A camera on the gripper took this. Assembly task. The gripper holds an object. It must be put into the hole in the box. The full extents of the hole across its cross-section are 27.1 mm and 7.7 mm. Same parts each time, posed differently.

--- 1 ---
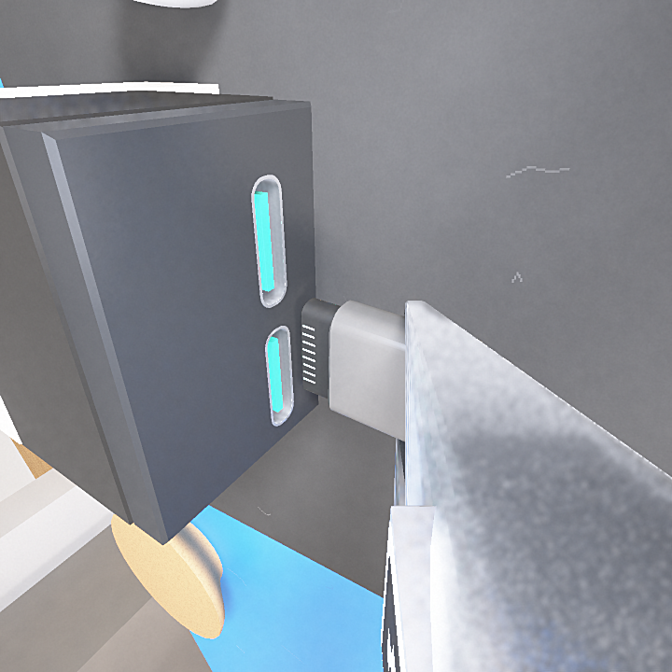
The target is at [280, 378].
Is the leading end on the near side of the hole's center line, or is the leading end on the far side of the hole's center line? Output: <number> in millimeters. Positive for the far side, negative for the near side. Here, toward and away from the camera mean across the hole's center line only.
3

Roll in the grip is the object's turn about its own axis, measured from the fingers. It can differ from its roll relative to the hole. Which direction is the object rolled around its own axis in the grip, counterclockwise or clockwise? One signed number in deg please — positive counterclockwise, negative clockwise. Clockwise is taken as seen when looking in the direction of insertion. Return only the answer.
0
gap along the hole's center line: 3 mm

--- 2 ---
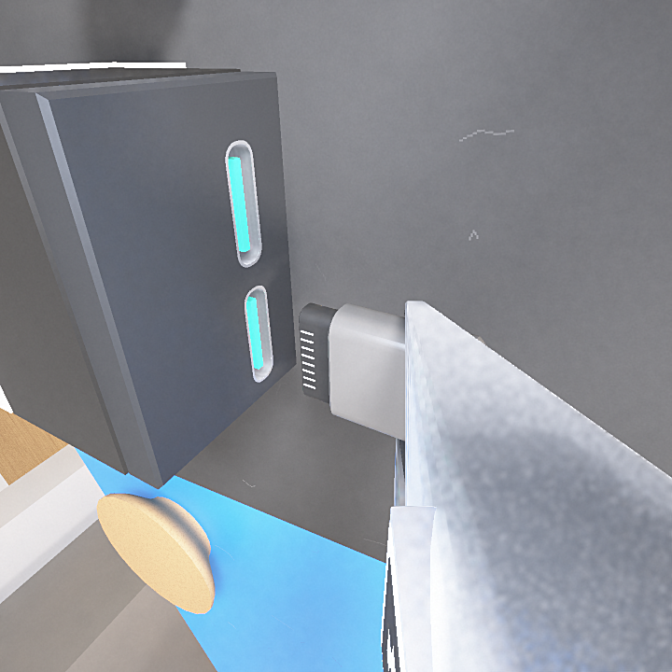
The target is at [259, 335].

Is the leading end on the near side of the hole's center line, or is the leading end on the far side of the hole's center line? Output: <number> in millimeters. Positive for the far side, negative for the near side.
0

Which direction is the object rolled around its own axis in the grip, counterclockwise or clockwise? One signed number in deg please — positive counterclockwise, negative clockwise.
0
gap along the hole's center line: 15 mm

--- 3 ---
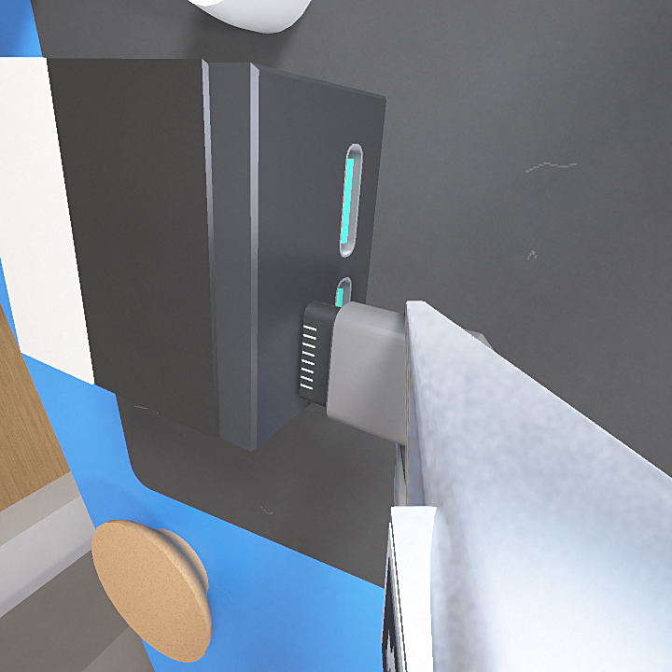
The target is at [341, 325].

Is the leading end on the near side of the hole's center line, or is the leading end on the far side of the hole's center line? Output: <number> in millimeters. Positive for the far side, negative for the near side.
-18

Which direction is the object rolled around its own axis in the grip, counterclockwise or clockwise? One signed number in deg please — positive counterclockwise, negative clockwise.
-11
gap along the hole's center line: 1 mm

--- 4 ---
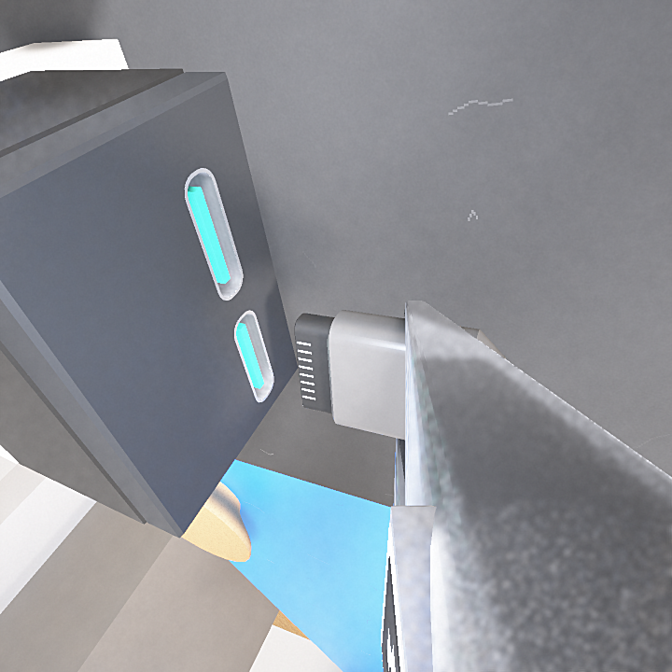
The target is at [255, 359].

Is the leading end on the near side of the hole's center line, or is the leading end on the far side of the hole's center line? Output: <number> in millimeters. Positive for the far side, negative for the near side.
3

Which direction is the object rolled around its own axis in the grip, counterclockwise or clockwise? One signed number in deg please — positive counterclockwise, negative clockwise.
0
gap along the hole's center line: 12 mm

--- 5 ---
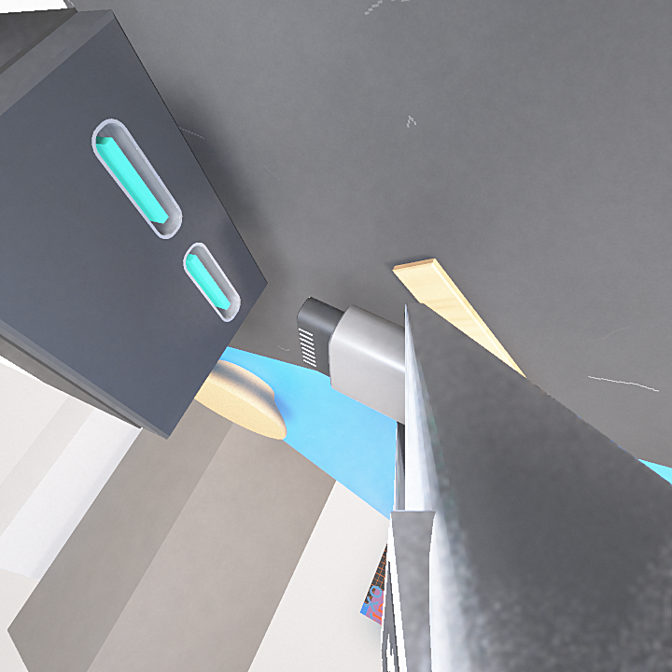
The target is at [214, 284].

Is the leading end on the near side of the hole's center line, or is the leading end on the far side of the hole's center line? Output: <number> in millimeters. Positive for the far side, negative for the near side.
-1

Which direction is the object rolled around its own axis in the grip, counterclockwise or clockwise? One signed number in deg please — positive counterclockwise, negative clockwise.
26
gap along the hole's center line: 32 mm

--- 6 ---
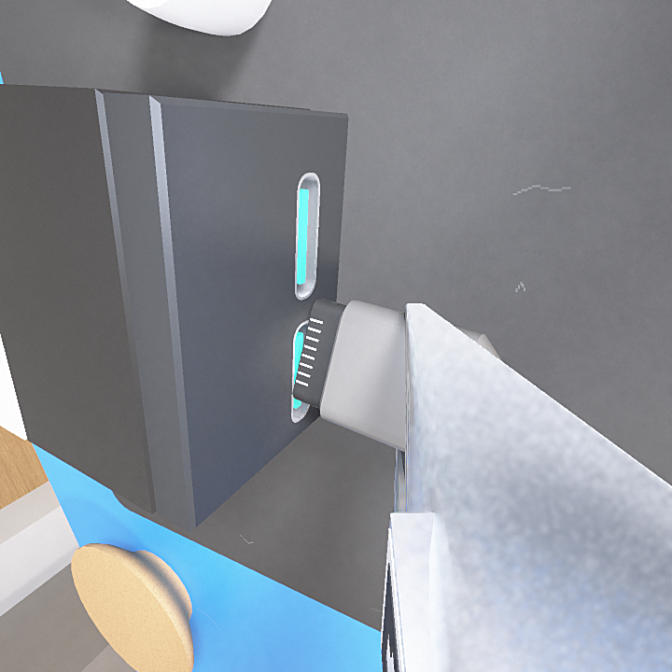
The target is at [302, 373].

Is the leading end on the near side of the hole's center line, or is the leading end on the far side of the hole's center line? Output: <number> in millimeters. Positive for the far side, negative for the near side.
-1

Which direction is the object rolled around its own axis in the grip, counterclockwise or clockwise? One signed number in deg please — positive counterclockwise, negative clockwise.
-27
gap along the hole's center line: 0 mm

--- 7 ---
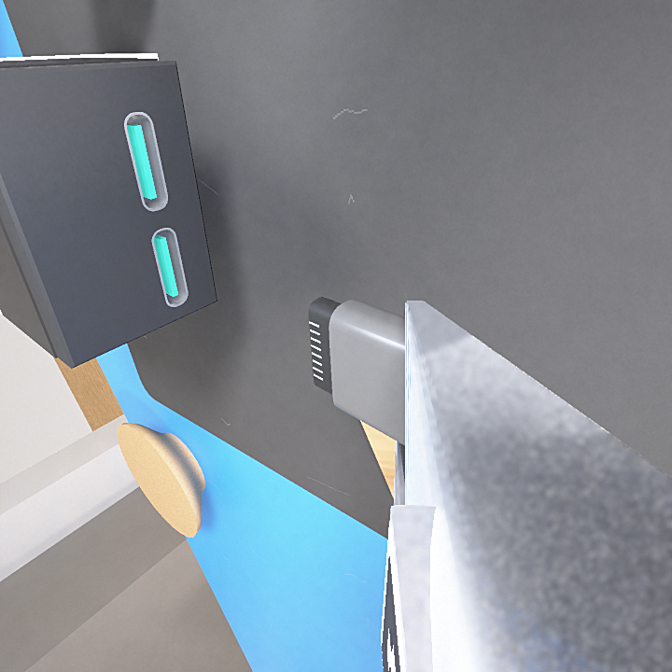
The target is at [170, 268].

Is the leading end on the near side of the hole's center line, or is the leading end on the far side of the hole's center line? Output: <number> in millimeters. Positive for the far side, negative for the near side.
2

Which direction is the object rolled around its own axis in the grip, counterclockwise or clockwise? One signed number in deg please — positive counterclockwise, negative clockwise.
0
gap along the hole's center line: 68 mm

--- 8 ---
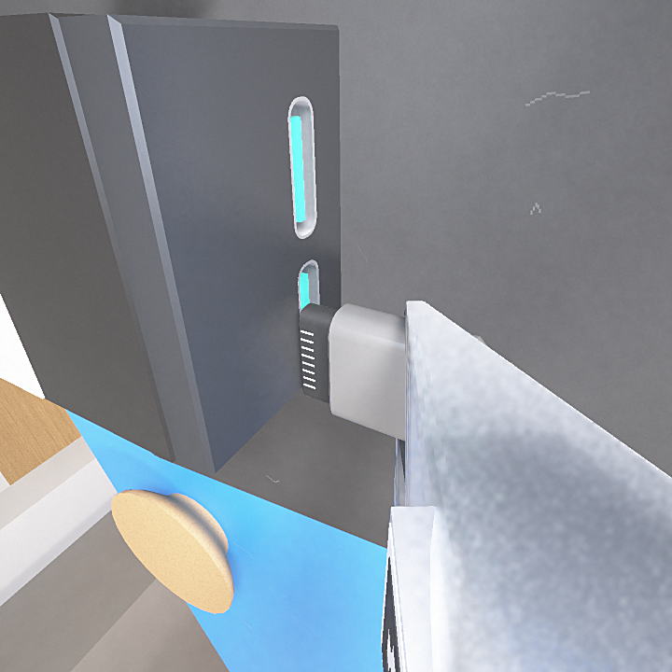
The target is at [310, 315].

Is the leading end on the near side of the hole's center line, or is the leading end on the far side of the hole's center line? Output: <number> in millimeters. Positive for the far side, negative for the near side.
3

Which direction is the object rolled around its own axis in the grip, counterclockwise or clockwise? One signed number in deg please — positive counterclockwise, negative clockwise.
0
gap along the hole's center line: 1 mm
